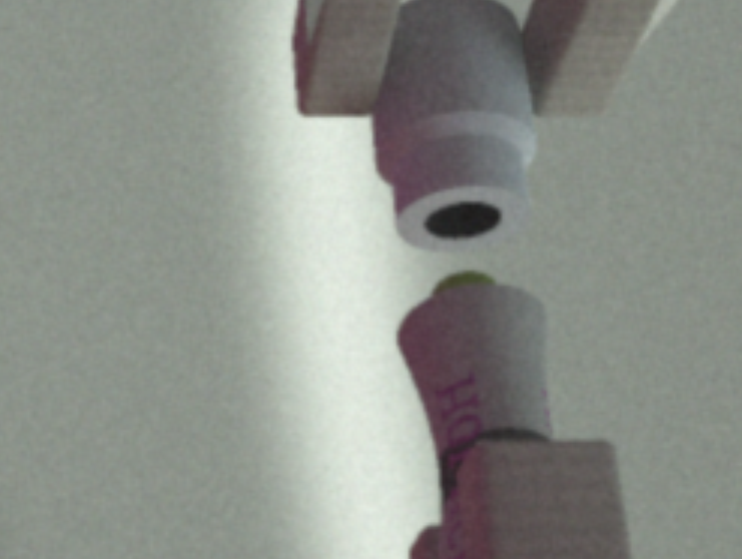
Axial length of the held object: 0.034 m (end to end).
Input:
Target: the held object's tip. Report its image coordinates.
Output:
(464, 291)
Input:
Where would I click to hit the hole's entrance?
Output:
(463, 220)
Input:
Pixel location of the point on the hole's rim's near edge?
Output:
(460, 202)
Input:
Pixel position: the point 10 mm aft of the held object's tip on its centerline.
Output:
(479, 371)
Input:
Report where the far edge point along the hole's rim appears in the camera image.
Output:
(465, 239)
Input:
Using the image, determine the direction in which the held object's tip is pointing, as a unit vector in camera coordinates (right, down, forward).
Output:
[0.00, -0.79, 0.62]
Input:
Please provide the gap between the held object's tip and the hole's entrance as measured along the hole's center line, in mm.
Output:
7
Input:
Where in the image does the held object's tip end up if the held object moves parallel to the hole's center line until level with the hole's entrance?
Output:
(457, 234)
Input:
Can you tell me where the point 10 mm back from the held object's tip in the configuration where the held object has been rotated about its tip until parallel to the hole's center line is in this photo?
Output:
(475, 382)
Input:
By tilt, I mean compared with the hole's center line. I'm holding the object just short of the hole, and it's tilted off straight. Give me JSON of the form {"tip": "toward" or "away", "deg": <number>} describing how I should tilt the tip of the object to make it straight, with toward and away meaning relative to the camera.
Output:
{"tip": "toward", "deg": 12}
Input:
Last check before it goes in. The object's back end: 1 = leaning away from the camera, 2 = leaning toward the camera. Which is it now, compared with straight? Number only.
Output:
2
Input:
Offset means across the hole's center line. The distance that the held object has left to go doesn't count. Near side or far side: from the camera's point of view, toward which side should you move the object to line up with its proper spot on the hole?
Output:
Near side
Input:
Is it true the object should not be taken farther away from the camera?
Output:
Yes
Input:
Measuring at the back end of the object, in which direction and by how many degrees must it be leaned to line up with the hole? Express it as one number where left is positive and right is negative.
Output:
+3°
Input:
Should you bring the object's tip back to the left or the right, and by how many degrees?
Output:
The right, 3°
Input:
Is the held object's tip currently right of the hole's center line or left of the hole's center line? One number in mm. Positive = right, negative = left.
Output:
-1
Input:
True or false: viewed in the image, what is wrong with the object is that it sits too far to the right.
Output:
False
